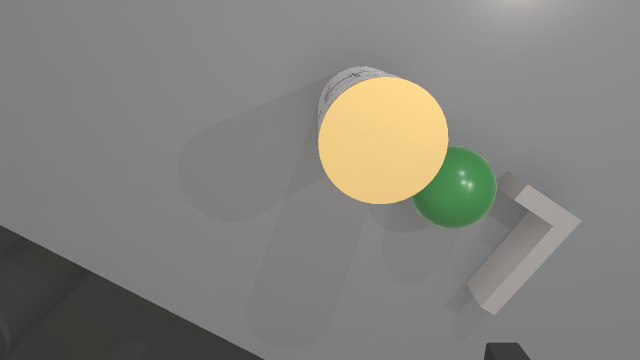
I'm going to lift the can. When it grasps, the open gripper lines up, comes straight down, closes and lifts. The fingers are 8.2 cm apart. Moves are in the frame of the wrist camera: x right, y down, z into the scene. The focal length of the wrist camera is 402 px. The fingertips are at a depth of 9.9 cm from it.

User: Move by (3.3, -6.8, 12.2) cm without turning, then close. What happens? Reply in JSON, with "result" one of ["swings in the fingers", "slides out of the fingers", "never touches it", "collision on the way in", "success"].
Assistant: {"result": "success"}

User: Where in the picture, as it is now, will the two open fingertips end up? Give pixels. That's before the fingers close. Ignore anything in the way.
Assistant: (304, 136) and (453, 136)

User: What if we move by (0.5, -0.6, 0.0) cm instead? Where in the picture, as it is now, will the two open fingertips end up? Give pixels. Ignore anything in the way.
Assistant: (171, 335) and (504, 335)

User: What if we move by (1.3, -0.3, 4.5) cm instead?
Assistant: (240, 294) and (470, 294)

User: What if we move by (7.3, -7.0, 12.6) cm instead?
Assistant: (376, 132) and (522, 132)

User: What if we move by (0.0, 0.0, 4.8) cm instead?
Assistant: (205, 299) and (429, 299)

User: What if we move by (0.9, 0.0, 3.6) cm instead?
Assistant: (223, 311) and (468, 311)

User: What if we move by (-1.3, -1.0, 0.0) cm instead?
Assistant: (96, 317) and (430, 317)

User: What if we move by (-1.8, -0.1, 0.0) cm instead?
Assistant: (77, 356) and (411, 356)
